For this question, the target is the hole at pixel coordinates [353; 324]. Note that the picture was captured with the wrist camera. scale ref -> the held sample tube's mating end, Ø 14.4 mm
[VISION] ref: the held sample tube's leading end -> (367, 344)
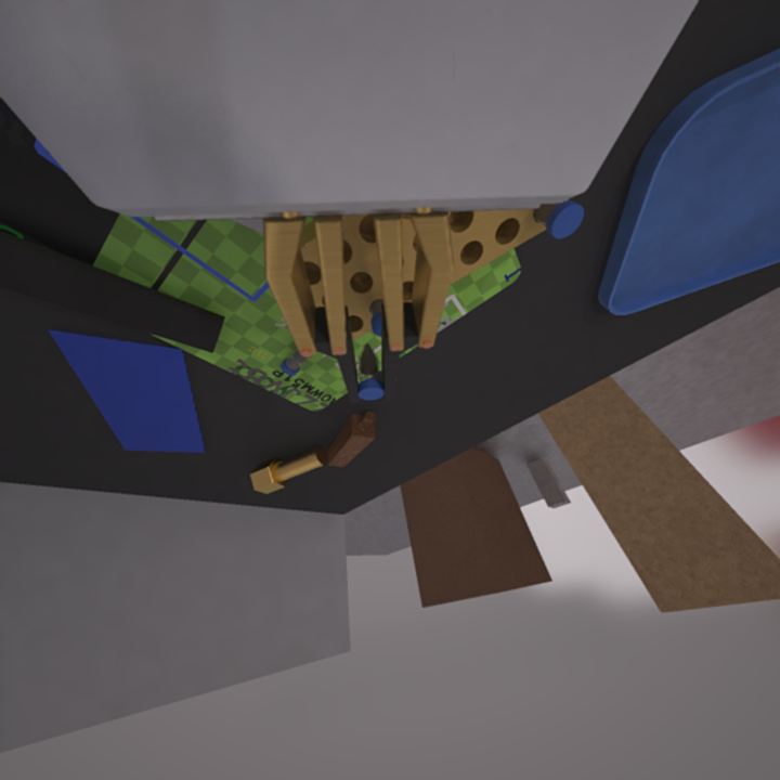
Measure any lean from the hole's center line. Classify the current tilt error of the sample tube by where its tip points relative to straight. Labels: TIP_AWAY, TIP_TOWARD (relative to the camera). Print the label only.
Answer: TIP_TOWARD
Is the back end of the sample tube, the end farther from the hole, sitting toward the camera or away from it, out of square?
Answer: Away from it
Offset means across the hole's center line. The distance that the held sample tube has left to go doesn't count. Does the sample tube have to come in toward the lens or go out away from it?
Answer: in
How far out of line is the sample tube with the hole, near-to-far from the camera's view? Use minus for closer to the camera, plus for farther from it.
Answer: +1.7 mm
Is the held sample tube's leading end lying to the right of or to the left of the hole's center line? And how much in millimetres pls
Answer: Right, 8.4 mm
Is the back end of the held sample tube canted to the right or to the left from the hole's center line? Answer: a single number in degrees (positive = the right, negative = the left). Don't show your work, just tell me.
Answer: -3
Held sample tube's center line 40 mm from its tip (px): (371, 392)
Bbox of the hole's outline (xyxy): [343, 315, 363, 332]
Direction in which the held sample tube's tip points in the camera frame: [-0.11, -0.87, 0.47]
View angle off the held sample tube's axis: 52°
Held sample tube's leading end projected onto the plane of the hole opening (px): (364, 324)
